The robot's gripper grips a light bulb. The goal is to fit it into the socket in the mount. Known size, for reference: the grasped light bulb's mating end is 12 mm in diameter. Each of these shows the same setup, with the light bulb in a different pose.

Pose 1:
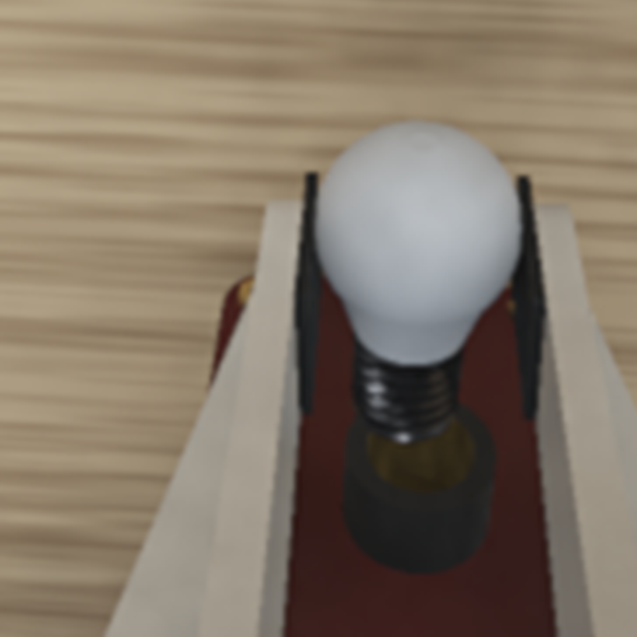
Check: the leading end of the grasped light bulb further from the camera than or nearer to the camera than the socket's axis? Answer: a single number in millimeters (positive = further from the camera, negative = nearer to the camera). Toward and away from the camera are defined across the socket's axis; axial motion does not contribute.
-3
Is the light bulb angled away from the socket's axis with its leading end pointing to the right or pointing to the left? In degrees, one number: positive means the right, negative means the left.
0
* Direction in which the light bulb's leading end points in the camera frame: [-0.02, 0.87, 0.50]

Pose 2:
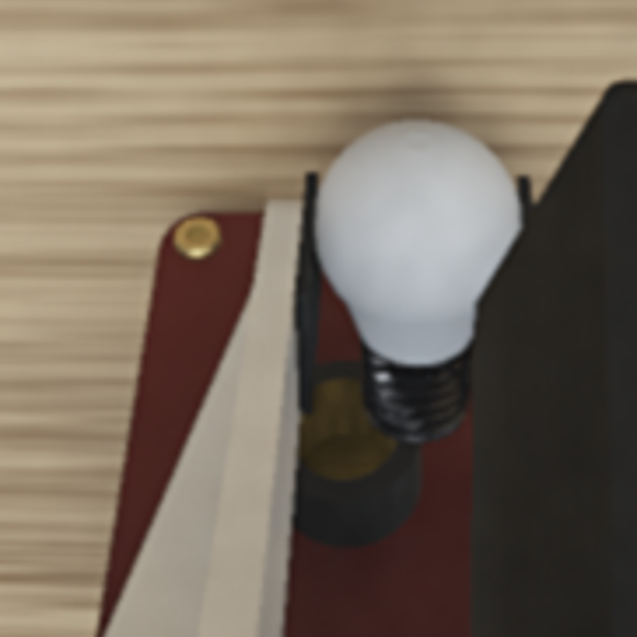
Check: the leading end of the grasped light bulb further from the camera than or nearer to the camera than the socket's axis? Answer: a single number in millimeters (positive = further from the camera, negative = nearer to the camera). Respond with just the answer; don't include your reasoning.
-1
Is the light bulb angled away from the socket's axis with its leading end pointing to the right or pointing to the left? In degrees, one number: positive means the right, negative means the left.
-2
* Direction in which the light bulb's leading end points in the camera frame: [0.02, 0.87, 0.49]

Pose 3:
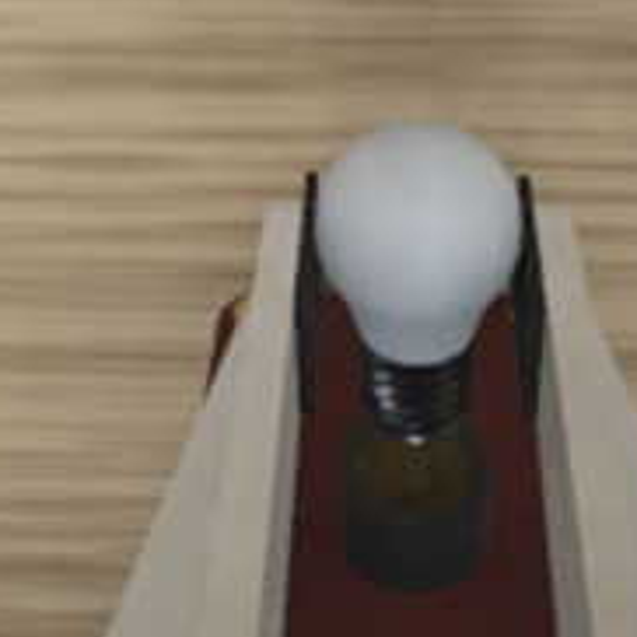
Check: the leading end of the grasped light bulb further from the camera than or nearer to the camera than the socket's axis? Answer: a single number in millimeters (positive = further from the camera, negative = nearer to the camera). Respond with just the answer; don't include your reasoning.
0
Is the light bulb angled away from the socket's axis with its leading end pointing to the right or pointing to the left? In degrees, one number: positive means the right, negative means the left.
0
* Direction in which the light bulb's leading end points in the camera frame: [0.02, 0.88, 0.48]

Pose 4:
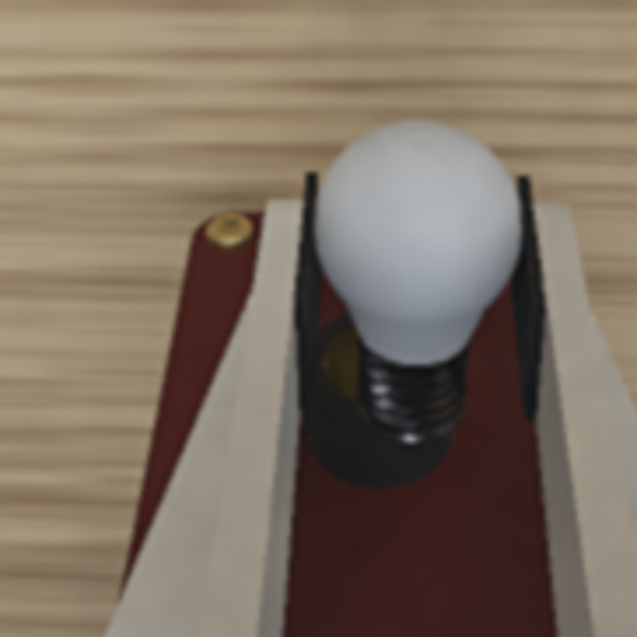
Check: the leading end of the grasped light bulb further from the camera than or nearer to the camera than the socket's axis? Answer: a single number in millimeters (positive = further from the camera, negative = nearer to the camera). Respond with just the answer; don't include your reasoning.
-7
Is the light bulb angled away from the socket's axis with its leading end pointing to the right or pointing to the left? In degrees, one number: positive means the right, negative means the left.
-1
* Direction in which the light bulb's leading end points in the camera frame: [0.01, 0.87, 0.49]

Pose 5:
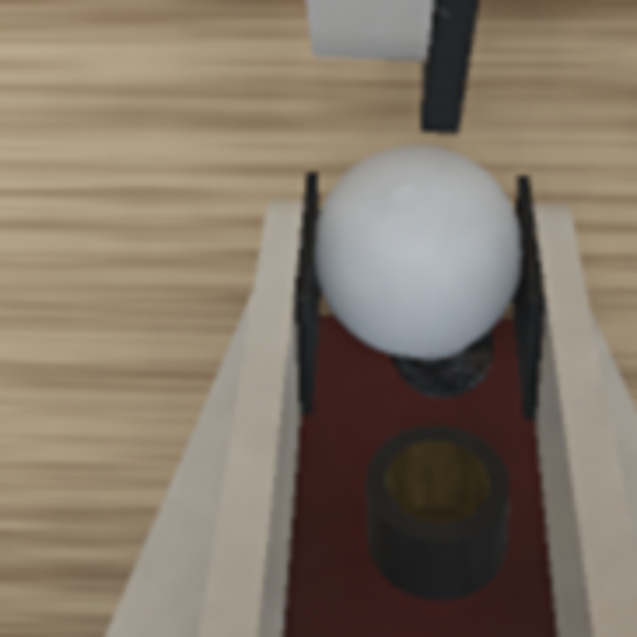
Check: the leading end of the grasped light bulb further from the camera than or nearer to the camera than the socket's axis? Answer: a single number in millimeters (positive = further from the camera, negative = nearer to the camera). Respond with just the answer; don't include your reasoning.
0
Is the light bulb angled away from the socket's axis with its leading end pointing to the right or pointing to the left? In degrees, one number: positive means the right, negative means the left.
+6
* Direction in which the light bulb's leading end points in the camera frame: [0.17, 0.61, 0.77]

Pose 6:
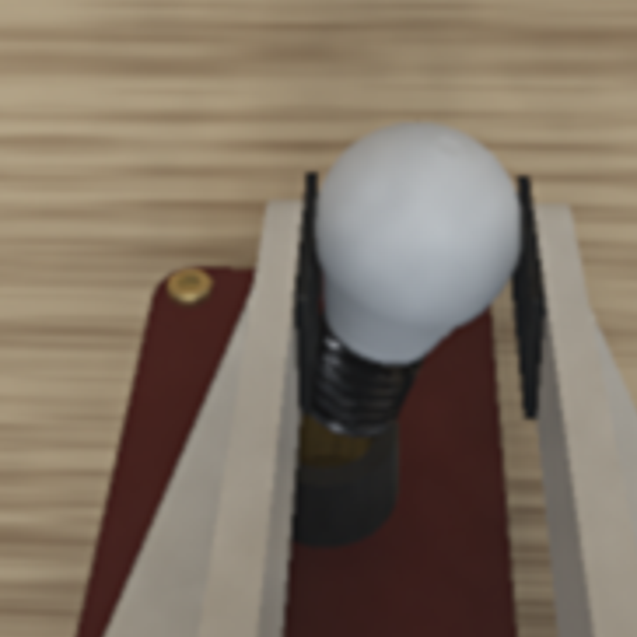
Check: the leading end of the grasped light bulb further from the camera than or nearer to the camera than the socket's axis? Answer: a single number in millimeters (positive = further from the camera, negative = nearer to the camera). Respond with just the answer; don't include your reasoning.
-8
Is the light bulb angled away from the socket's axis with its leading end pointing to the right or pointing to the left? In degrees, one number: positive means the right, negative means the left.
-17
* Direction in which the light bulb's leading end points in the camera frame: [-0.27, 0.83, 0.48]
